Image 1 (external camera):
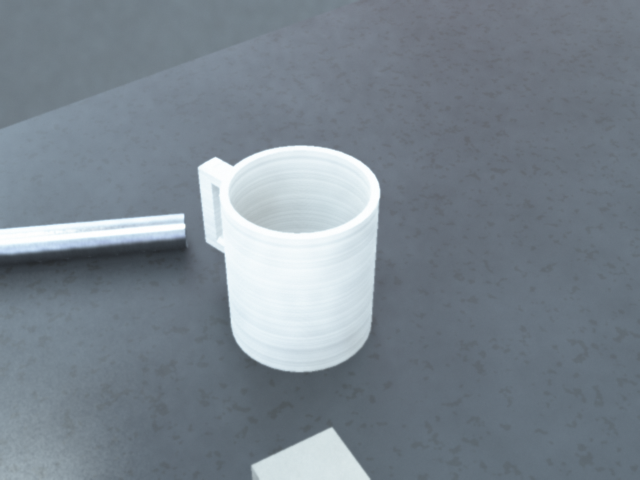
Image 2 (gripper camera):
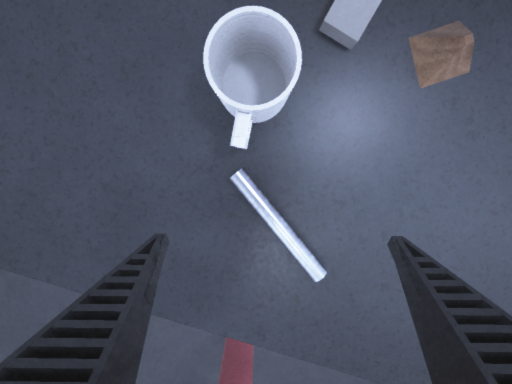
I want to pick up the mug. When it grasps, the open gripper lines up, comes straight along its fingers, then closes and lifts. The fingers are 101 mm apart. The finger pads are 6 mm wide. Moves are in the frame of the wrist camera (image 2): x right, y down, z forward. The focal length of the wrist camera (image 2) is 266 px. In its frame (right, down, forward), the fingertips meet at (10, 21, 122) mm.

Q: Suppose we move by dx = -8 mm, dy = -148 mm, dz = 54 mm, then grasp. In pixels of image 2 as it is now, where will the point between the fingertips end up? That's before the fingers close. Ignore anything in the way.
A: (258, 0)

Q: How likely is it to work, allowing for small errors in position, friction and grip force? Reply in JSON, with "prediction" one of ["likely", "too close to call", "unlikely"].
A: {"prediction": "unlikely"}
